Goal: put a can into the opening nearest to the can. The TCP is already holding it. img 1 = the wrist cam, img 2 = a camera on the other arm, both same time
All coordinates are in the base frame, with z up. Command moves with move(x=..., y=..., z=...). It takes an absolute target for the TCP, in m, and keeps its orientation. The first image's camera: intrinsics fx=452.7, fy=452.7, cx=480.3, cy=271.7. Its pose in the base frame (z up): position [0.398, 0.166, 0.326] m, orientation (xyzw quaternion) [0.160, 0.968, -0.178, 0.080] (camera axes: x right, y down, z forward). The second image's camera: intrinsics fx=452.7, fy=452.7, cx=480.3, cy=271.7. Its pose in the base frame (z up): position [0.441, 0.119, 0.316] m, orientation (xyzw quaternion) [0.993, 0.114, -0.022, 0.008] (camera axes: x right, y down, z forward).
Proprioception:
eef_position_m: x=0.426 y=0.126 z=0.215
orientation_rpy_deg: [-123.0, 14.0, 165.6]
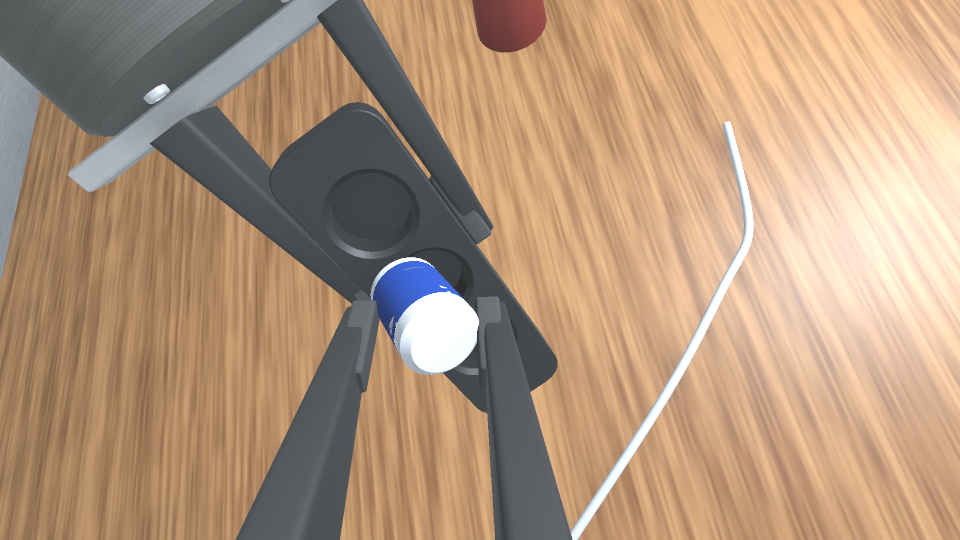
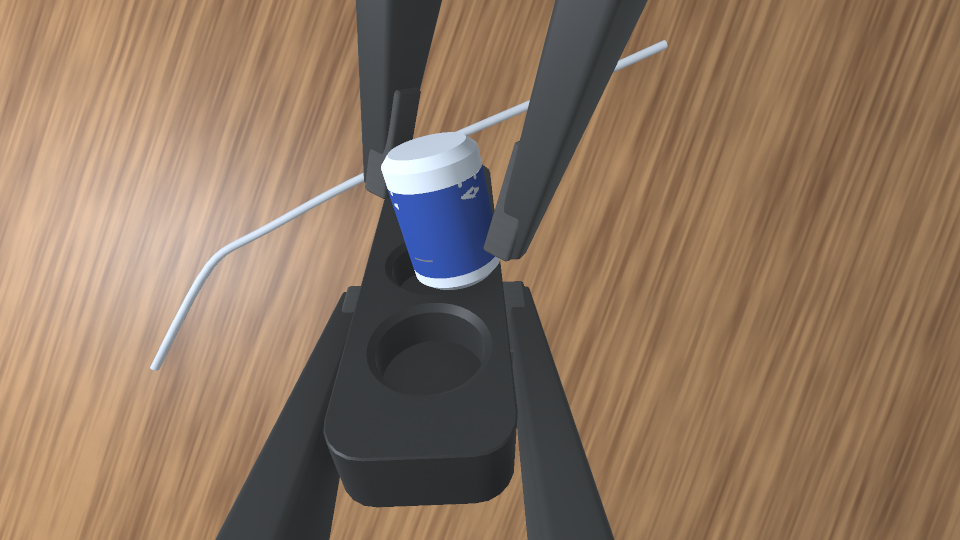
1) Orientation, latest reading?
[-123.0, 14.0, 165.6]
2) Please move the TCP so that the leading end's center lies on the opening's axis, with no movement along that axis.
move(x=0.419, y=0.128, z=0.211)
